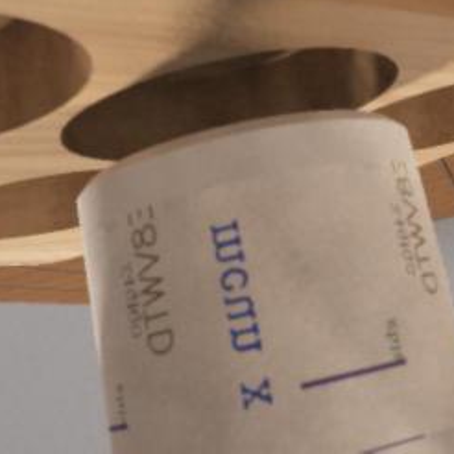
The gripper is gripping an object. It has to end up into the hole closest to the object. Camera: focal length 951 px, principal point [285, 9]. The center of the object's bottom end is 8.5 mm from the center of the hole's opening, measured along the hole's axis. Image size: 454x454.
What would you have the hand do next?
It's lined up and straight, so slide it straight in.
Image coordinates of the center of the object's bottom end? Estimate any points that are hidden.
[243, 160]
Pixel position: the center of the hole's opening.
[233, 111]
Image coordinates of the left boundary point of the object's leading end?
[91, 193]
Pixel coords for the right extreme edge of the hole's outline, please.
[397, 76]
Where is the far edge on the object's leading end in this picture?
[248, 187]
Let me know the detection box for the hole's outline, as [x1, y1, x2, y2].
[61, 47, 398, 161]
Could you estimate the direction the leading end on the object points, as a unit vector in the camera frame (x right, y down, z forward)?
[-0.21, -0.91, 0.35]
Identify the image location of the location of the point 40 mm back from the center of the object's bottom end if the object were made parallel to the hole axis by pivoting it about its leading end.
[295, 417]
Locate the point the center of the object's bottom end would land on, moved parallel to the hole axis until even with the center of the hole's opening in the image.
[233, 111]
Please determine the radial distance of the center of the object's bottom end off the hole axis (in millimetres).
0.1 mm
